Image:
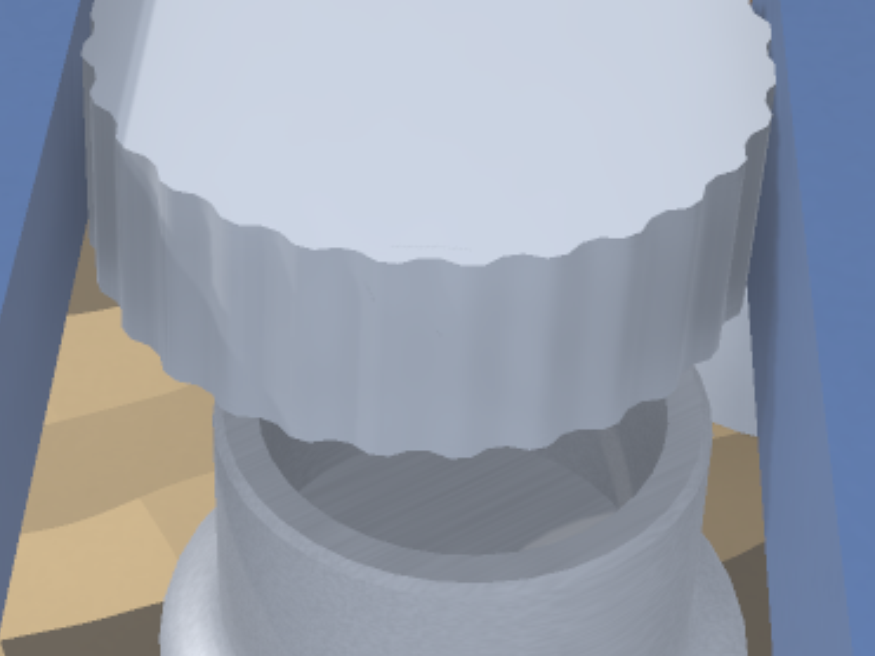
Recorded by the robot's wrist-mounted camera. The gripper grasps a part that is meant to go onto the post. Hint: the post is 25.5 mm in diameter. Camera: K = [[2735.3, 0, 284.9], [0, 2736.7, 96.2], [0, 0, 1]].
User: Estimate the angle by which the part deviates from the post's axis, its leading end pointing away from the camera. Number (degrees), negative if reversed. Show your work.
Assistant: Leading end at [419, 225]
10 mm back along its center line: [428, 58]
If it were straight, that would be at [423, 59]
The difference has a component of 1.1 px away from the camera
At about 12.94 px/mm, that's 1.1 / 12.94 = 0.1 mm
Its top leans asin(0.1 / 10) = 1° that way, so its leading end points towards the camera
So: -1

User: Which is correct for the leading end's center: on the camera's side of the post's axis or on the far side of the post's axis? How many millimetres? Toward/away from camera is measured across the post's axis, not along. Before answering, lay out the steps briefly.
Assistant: Leading end at [419, 225], post at [462, 403]
Gap along the axis ≈ 12.1 mm
Pushed straight on, it lands at [414, 406]
Its miss has a component of 4.8 px towards the camera
Scale that way ≈ 13.65 px/mm
Offset = 4.8 / 13.65 = 0.4 mm
So: 0.4 mm to the camera's side

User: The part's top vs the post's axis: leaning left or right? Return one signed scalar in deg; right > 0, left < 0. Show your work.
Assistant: Leading end at [419, 225]
10 mm back along its center line: [428, 58]
If it were straight, that would be at [423, 59]
The difference has a component of 4.5 px right
At about 21.7 px/mm, that's 4.5 / 21.7 = 0.2 mm
Its top leans asin(0.2 / 10) = 1° that way, so its leading end points left
So: 1

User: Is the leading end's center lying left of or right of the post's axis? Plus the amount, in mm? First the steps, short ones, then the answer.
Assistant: Leading end at [419, 225], post at [462, 403]
Gap along the axis ≈ 12.1 mm
Pushed straight on, it lands at [414, 406]
Its miss has a component of 47.9 px left
Scale that way ≈ 19.63 px/mm
Offset = 47.9 / 19.63 = 2.4 mm
So: 2.4 mm left
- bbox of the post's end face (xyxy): [224, 248, 703, 581]
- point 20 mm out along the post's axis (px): [475, 92]
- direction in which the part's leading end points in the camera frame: [-0.01, 0.80, 0.60]
